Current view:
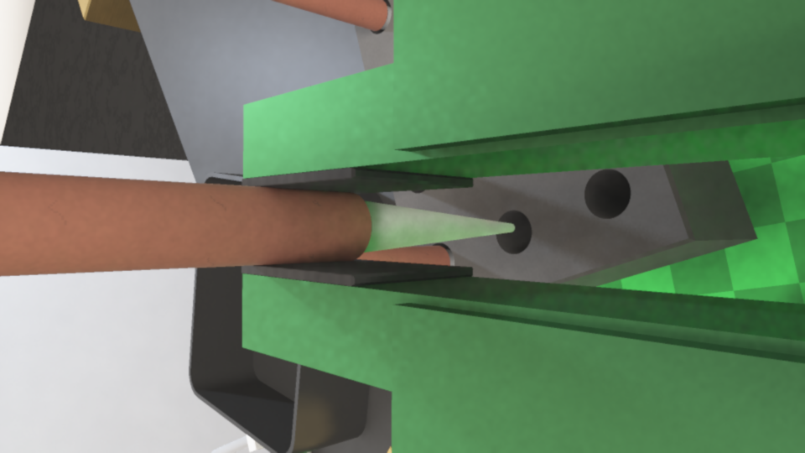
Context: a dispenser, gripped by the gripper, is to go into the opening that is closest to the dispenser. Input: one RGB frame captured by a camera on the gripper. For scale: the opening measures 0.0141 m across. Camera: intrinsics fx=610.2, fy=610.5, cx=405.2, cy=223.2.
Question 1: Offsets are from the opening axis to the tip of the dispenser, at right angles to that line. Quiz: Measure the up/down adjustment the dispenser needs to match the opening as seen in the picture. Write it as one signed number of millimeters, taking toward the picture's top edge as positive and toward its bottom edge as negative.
+9.6 mm
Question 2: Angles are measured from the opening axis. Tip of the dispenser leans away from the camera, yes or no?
Yes
